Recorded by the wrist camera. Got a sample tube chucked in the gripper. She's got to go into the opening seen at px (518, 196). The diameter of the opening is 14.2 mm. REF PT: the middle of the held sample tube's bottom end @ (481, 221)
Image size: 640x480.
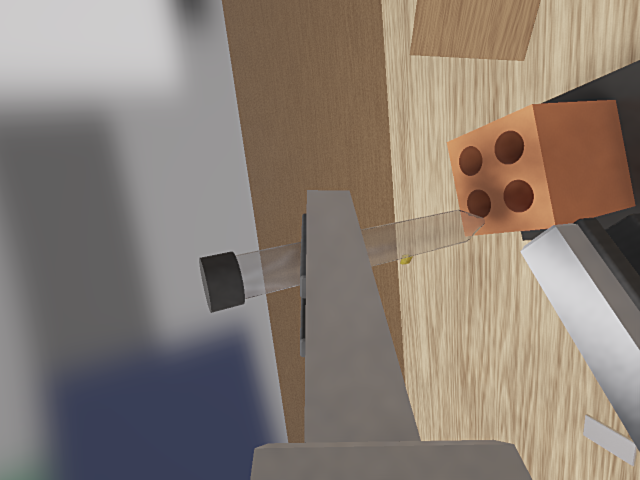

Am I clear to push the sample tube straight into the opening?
No. Move the sample tube 7.1 mm up in the image and 4.3 mm toward the camera. Then guide it straight in.

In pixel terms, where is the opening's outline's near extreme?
(533, 192)

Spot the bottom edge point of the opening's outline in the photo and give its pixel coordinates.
(521, 212)

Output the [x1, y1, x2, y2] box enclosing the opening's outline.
[503, 179, 533, 212]

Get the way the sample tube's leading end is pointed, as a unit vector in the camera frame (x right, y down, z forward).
[0.90, -0.19, 0.40]

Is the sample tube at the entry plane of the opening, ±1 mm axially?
No

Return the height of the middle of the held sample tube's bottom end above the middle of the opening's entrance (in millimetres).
19.1 mm

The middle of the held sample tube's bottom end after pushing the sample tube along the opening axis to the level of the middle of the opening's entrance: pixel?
(512, 214)

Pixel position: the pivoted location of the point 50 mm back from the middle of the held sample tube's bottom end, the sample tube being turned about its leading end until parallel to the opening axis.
(381, 244)
